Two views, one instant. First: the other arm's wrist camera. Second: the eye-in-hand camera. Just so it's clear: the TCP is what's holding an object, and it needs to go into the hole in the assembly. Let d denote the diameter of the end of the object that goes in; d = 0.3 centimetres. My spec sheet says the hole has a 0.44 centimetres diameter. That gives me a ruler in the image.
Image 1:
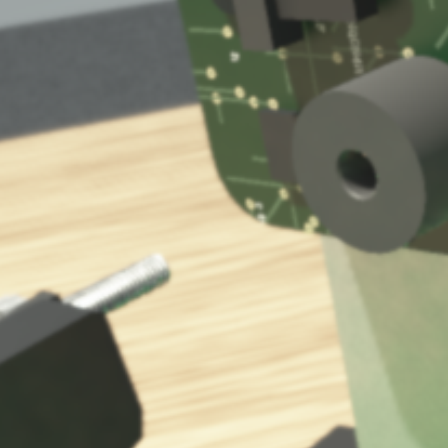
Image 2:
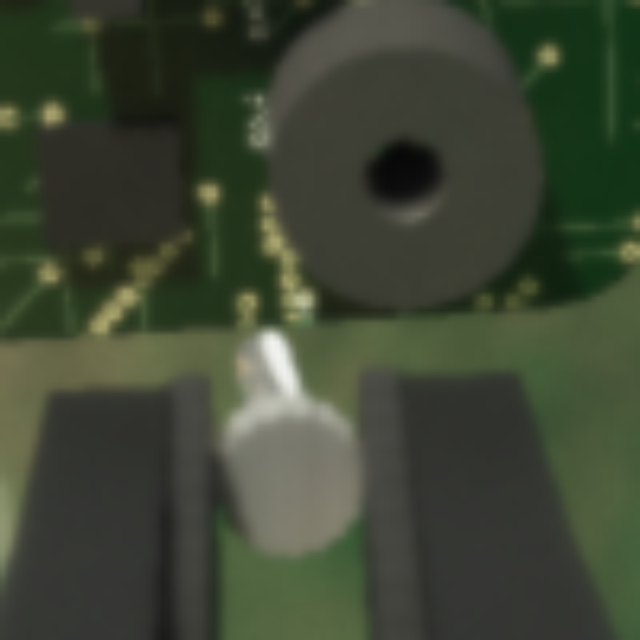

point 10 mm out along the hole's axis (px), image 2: [414, 235]
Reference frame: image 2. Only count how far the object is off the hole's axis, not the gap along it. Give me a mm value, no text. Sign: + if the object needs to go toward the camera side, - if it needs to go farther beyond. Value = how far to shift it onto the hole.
3.2
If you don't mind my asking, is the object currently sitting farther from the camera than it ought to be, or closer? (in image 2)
farther
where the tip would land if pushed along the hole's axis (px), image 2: [262, 244]
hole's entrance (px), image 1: [356, 174]
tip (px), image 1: [159, 269]
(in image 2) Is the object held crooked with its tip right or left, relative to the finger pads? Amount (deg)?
left, 3°
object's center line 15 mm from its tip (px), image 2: [285, 459]
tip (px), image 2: [264, 359]
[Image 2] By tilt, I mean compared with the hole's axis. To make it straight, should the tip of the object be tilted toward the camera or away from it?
The tip should be tilted 2° toward the camera.
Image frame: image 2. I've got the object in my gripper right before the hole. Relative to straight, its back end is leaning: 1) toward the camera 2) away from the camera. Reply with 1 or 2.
1
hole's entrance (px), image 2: [405, 179]
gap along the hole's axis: 18.6 mm
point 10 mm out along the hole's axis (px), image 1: [286, 210]
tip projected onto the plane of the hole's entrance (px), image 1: [295, 199]
